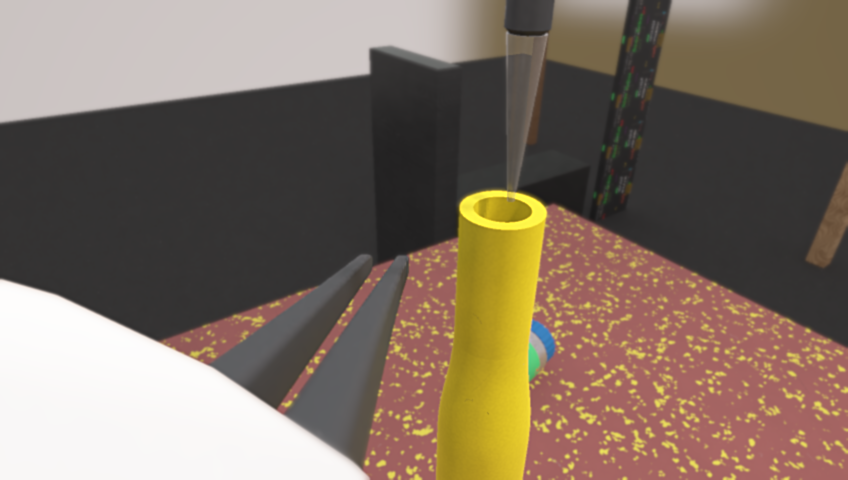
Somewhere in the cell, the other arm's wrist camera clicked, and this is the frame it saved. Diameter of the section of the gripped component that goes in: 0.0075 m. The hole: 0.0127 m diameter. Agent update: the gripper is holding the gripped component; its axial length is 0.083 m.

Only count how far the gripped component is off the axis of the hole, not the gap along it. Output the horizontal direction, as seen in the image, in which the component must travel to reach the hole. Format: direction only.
left

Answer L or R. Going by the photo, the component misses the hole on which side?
R

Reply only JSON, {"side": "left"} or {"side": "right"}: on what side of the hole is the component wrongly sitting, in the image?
{"side": "right"}
